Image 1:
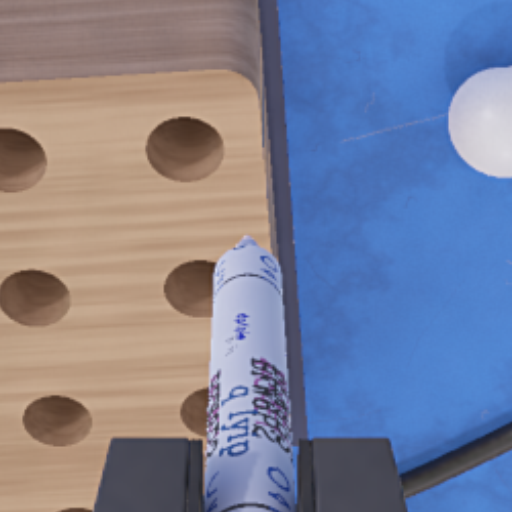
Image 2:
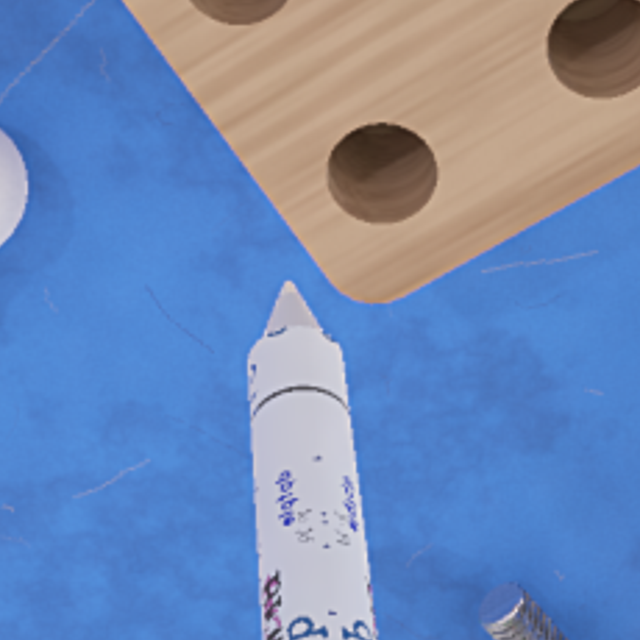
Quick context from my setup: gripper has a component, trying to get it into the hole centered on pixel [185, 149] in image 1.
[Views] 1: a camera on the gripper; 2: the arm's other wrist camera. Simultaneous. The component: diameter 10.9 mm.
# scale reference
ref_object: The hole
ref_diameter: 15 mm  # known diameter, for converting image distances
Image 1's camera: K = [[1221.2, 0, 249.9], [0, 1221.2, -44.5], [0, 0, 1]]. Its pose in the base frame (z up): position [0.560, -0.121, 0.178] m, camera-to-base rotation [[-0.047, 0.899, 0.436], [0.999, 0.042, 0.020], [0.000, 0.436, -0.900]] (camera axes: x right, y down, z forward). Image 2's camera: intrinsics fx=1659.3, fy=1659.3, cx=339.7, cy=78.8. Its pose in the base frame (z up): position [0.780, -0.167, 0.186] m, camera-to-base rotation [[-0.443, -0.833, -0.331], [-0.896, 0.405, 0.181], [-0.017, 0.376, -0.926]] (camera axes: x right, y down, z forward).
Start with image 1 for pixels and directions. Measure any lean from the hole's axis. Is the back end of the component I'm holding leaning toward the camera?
Yes.
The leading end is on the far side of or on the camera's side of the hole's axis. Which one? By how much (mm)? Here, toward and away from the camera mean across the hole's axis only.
Far side, 1.6 mm
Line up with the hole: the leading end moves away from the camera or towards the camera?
Towards
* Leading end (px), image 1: [247, 237]
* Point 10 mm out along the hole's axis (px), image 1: [182, 181]
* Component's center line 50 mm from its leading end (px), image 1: [248, 407]
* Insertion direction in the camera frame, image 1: [0.00, -0.44, 0.90]
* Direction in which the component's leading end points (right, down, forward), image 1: [-0.01, -0.23, 0.97]
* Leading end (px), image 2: [288, 284]
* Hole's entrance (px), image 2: [381, 174]
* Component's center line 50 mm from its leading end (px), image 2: [318, 623]
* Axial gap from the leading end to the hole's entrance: 23.2 mm
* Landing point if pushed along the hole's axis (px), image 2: [296, 199]
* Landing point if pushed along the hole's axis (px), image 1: [247, 159]
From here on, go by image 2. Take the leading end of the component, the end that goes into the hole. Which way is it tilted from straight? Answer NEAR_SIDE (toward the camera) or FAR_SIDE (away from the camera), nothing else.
NEAR_SIDE
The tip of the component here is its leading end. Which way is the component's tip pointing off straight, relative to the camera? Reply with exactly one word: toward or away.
toward
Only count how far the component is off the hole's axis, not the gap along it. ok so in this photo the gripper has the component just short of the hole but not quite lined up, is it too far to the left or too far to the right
too far to the left
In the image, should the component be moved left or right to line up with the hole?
Right
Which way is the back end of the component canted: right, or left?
It's canted right.
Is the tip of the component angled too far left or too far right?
Too far left
